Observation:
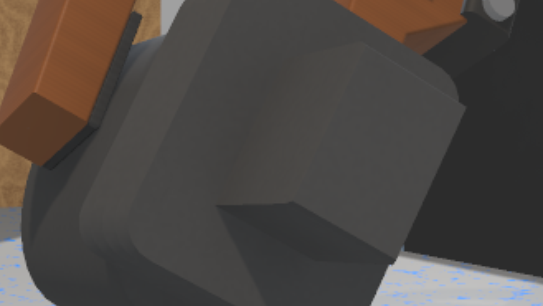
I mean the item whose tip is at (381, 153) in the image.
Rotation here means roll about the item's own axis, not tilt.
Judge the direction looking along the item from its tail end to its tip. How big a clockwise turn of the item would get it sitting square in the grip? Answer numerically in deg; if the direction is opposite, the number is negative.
-1
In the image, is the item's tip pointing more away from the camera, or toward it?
toward
